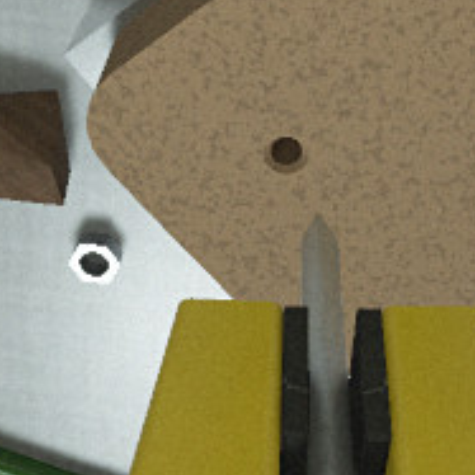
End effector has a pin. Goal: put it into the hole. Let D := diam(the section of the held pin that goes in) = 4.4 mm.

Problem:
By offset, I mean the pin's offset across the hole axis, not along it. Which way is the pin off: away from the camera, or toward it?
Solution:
toward
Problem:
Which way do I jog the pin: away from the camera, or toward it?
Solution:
away
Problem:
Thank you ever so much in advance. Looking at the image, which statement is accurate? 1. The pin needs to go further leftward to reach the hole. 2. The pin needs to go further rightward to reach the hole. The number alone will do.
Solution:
1
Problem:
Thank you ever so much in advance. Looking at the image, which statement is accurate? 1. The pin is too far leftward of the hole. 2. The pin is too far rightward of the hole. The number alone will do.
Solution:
2
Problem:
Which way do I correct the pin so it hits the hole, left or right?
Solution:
left
